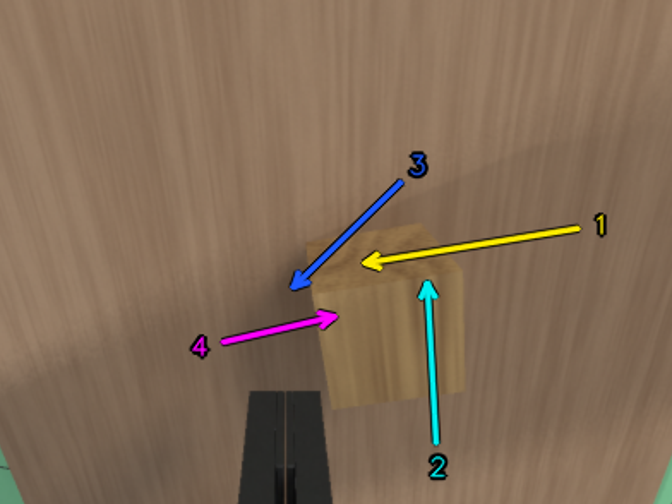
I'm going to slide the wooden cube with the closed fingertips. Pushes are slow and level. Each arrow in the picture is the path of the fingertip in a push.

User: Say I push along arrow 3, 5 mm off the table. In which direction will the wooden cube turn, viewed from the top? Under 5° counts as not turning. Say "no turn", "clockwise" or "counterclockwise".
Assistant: counterclockwise
